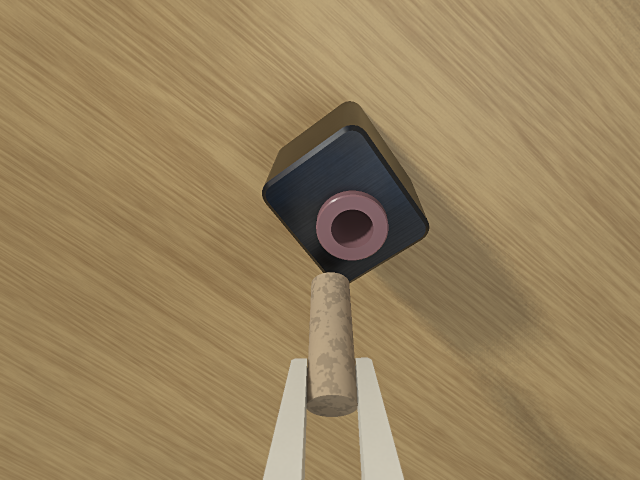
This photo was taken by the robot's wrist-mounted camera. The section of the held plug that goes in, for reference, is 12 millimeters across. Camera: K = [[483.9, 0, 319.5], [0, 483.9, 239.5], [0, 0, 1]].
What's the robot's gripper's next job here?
Tilt the held plug's back end 22° toward the camera, pivoting on its tip. Move the held plug 6.6 mm right and 15.1 mm toward the camera. Then guide it straight in.

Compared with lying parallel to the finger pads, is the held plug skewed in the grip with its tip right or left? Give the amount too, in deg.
0°
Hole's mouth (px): (352, 229)
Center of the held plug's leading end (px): (330, 284)
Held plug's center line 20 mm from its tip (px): (331, 343)
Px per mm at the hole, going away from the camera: 3.1
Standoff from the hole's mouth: 6.4 mm
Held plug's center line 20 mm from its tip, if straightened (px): (328, 323)
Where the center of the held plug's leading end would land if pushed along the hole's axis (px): (330, 273)
